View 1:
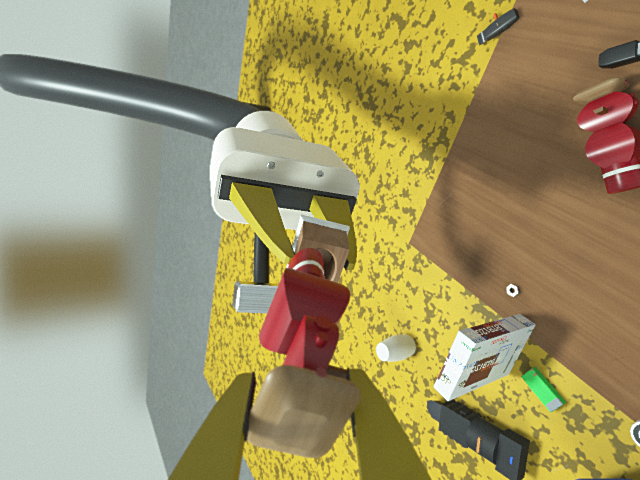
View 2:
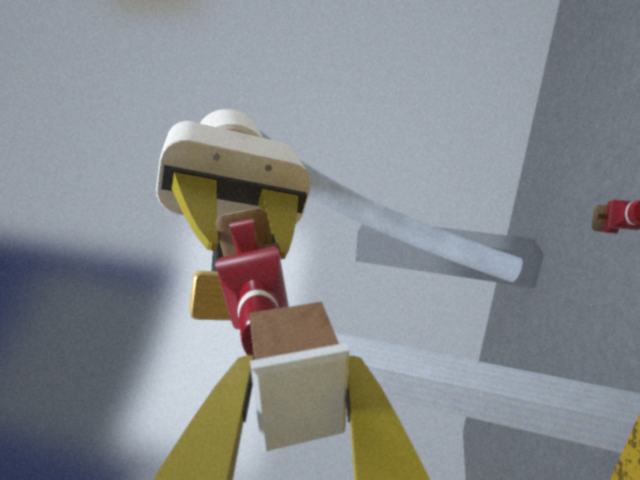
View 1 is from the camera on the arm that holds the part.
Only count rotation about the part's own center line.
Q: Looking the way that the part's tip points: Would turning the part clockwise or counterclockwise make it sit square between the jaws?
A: counterclockwise
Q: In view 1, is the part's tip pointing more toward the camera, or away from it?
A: away
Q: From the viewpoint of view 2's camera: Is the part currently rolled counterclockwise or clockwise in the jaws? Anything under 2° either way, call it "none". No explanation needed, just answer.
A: counterclockwise
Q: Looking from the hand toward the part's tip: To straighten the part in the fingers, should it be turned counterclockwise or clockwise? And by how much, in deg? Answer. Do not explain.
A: 23° counterclockwise
